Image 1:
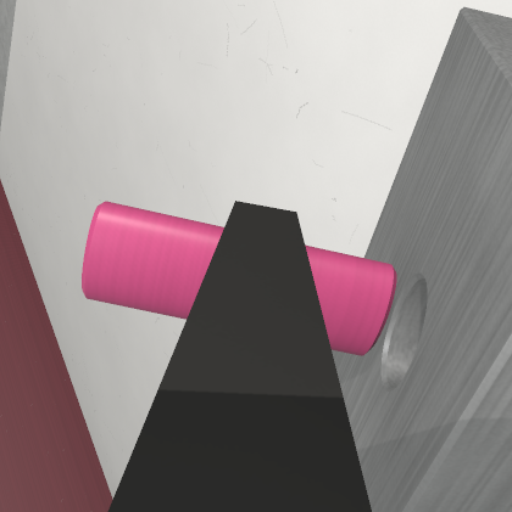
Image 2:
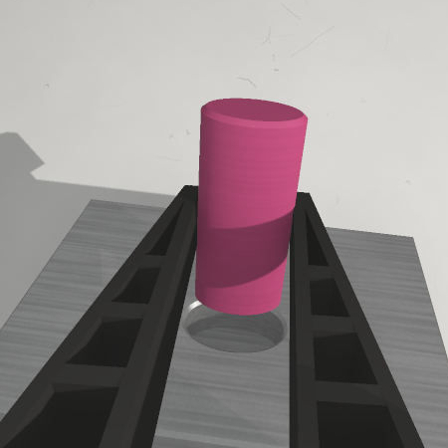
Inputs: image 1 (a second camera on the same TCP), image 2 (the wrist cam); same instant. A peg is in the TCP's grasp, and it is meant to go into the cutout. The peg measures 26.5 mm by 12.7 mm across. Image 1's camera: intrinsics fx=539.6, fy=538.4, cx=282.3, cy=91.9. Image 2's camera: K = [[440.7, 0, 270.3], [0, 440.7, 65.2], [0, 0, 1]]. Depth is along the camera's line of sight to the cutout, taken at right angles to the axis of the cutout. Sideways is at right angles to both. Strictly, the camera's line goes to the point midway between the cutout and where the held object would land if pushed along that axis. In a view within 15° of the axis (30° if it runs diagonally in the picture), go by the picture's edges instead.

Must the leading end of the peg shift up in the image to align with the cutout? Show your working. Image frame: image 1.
Tip at [379, 311], cutout at [402, 332]
Gap along the axis ≈ 4.9 mm
Pushed straight in, it lands at [400, 316]
Its miss has a component of 15.7 px up in the image
Scale that way ≈ 4.68 px/mm
Offset = 15.7 / 4.68 = 3.4 mm
So: no

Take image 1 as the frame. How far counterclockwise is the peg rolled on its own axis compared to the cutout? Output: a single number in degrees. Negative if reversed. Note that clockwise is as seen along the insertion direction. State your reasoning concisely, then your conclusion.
Across its tip, its midline runs from [364, 346] to [396, 274]
Matched to the cutout, that would run from [364, 344] to [396, 276]
So it's rolled about 3° counterclockwise
So: 3

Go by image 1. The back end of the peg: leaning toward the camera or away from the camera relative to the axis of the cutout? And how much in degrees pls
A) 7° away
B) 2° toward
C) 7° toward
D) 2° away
B

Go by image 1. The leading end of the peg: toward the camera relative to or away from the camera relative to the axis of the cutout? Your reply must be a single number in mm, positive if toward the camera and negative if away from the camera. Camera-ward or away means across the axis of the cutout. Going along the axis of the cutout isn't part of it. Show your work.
Image 1: tip at [379, 311], cutout at [402, 332]
Image 2: tip at [237, 298], cutout at [234, 322]
Let g be the gap along the axis, d the offset away from image 1's camera, and s the offset downward in image 1
s ≈ -3.4 mm
In image 1 it looks 5.6 mm out along the axis: 0.95 g + 0.31 d = 5.6
In image 2 it looks 0.5 mm across the axis (right is positive): -0.66 d - 0.75 s = 0.5
Solving: g = 4.9 mm, d = 3.1 mm
So: -3.1
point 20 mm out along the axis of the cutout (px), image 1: [316, 314]
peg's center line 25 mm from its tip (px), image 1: [275, 289]
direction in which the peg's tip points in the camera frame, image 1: [0.97, 0.23, 0.06]
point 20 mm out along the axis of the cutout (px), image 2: [237, 274]
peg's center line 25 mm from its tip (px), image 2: [243, 237]
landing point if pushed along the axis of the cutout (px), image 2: [237, 309]
